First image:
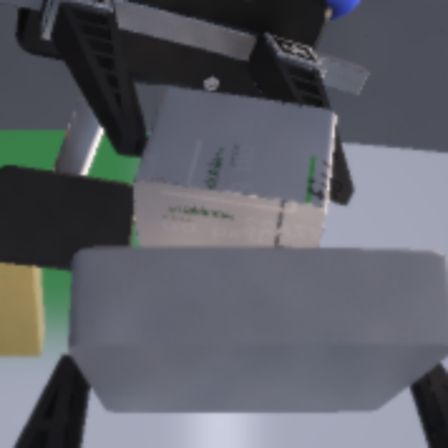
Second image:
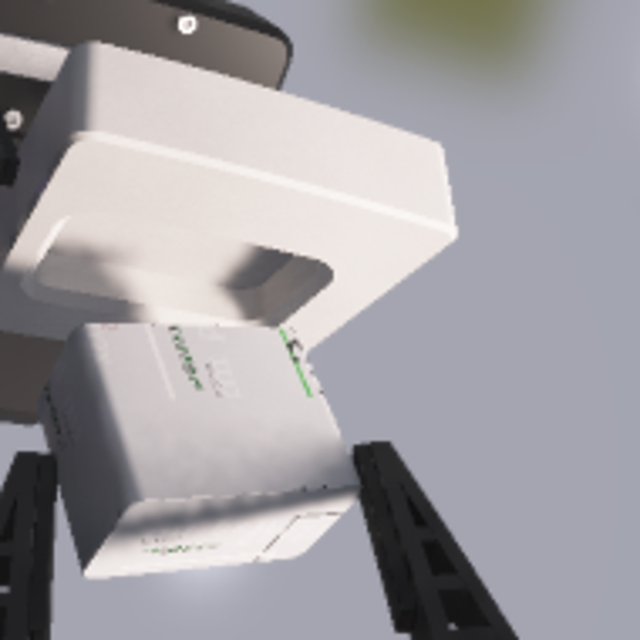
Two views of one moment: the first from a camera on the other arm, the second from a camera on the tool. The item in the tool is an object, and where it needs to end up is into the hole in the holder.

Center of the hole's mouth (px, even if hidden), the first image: (236, 302)
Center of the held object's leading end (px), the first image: (226, 227)
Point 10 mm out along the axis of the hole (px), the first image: (235, 253)
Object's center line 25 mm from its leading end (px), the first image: (244, 142)
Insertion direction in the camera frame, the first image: [0.00, 0.97, -0.24]
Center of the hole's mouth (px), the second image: (176, 280)
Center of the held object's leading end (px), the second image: (167, 369)
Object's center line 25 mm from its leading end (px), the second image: (219, 513)
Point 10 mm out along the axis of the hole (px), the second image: (177, 338)
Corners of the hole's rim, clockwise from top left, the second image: (76, 213), (332, 270), (256, 335), (26, 293)
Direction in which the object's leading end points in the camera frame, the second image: [-0.27, -0.84, 0.46]
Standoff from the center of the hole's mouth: 15.4 mm
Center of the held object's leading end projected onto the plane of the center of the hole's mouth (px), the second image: (166, 279)
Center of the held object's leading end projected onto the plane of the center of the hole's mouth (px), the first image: (227, 301)
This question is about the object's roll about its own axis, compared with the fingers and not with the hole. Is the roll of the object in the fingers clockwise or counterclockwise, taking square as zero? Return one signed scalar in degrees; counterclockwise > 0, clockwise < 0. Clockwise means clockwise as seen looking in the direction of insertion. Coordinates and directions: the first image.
-22
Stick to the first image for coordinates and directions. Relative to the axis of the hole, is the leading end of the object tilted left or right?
Left
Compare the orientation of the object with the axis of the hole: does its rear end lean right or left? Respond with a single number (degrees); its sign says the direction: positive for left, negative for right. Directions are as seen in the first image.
-10
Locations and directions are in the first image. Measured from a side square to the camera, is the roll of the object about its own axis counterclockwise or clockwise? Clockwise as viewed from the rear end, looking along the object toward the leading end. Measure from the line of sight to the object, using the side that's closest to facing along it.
Clockwise
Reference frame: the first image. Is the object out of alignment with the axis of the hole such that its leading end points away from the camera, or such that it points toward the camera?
Toward
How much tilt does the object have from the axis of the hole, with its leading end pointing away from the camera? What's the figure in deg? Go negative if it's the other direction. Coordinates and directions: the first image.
-16
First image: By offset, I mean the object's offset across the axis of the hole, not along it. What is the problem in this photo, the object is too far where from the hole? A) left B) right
A
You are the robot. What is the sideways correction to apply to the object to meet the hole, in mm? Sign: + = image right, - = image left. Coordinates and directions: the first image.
+1.6 mm
